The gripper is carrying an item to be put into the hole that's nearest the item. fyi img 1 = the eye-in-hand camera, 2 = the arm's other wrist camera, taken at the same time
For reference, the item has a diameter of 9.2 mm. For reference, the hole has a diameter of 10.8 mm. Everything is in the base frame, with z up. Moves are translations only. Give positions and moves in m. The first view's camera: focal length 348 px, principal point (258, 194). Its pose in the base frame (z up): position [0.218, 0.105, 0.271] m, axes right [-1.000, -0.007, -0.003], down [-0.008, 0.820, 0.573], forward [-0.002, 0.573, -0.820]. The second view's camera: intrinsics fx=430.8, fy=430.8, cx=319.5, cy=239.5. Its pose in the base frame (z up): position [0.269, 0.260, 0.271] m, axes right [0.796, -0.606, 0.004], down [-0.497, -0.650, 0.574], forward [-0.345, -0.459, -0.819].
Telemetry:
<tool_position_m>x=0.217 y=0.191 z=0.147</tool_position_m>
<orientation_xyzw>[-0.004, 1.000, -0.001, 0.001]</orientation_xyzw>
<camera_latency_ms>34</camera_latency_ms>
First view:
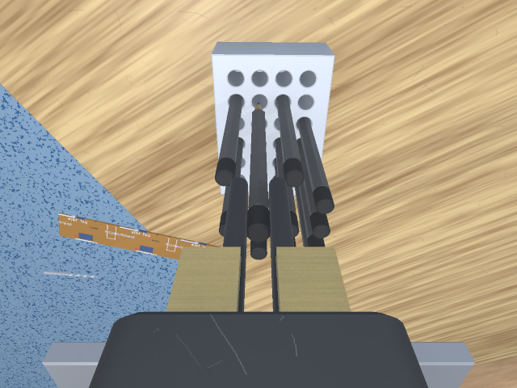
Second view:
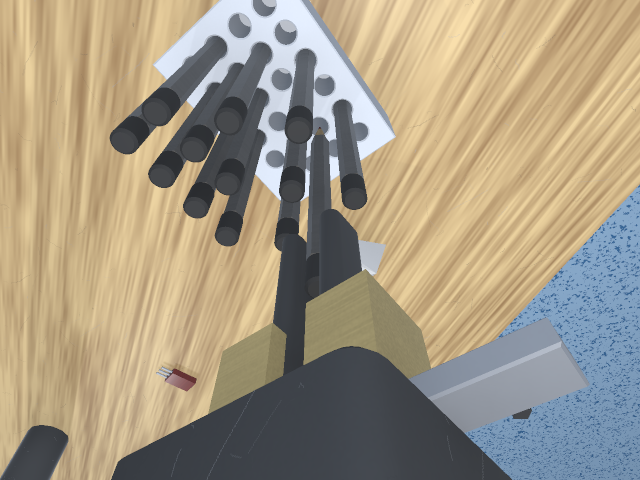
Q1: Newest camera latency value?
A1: 34 ms
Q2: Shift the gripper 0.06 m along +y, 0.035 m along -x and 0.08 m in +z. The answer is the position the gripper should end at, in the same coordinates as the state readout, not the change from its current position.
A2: x=0.182 y=0.251 z=0.227
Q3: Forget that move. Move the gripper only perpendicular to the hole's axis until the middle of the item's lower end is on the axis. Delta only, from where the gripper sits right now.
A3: x=-0.001 y=0.000 z=0.000
